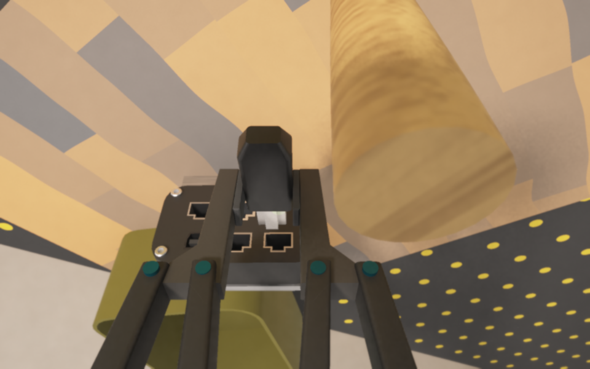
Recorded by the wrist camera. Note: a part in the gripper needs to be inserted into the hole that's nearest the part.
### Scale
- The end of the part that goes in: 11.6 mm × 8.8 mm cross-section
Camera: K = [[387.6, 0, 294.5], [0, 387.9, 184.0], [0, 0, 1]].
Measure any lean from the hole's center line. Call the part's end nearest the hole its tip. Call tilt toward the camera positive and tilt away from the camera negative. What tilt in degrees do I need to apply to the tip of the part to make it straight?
+6°
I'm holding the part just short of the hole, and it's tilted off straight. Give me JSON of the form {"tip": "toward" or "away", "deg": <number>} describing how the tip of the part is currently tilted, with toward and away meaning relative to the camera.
{"tip": "away", "deg": 6}
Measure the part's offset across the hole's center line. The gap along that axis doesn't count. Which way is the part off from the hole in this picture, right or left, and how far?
Left, 2 mm
